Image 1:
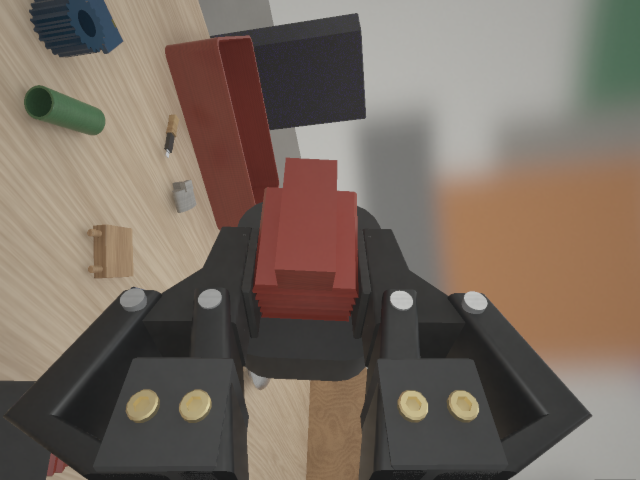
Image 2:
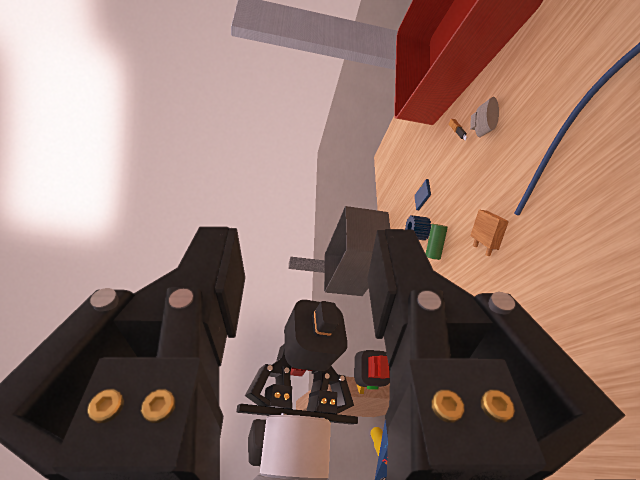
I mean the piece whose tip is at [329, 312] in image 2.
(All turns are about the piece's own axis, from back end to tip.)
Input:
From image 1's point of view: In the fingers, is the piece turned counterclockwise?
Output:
No
